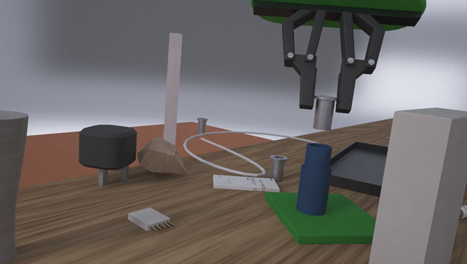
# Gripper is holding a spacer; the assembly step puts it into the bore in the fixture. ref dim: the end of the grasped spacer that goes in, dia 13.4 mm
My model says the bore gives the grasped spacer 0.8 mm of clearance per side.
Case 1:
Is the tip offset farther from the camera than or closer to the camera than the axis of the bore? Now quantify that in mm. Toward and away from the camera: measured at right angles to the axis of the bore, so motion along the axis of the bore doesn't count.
Unclear from this view: probably between 6 mm closer and 12 mm farther. A closer look or another angle would help.
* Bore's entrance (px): (319, 145)
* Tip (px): (321, 128)
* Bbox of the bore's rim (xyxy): [309, 143, 329, 147]
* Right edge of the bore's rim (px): (329, 146)
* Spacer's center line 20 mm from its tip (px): (325, 102)
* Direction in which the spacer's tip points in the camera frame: [-0.09, 0.98, 0.17]
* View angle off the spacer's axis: 82°
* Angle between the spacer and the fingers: 24°
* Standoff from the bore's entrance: 13 mm
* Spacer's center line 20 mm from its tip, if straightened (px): (325, 102)
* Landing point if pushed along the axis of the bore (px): (319, 145)
